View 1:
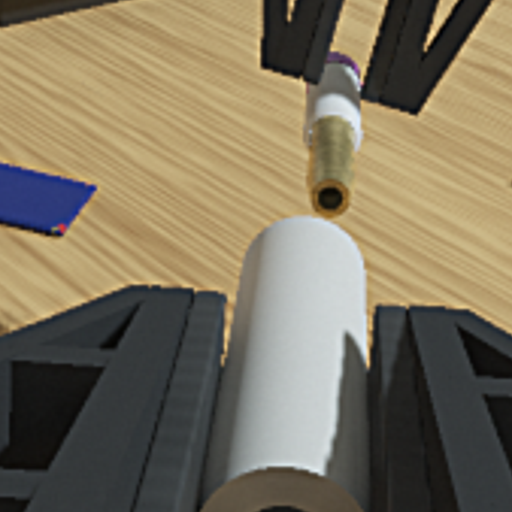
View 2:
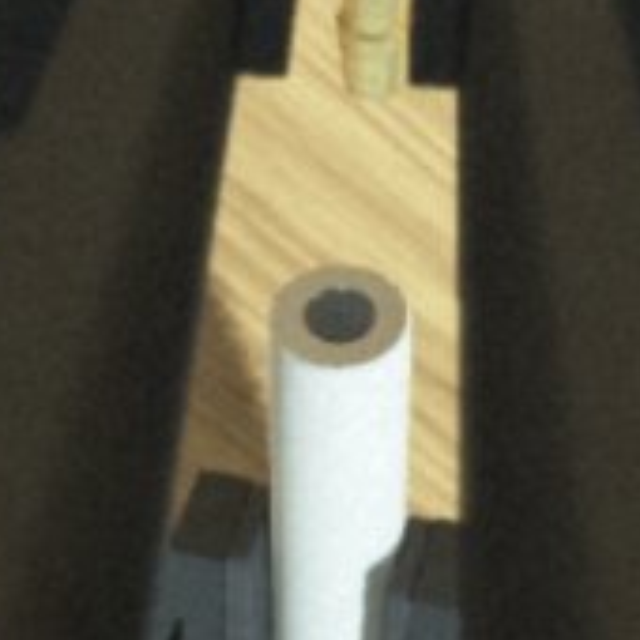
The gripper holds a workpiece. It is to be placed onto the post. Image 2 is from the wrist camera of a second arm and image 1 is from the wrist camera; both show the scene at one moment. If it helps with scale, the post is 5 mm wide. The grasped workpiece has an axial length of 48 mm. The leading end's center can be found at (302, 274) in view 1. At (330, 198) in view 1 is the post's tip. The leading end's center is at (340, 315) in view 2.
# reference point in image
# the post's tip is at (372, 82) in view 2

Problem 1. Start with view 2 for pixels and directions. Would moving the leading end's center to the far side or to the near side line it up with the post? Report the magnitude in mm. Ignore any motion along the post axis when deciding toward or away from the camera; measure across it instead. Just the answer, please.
near side, 0.6 mm
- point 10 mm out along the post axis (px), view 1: (329, 229)
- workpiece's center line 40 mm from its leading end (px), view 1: (286, 486)
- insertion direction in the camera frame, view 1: [0.00, -0.38, 0.93]
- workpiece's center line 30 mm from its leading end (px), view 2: (337, 577)
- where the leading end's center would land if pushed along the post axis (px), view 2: (342, 76)
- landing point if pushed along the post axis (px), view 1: (308, 197)
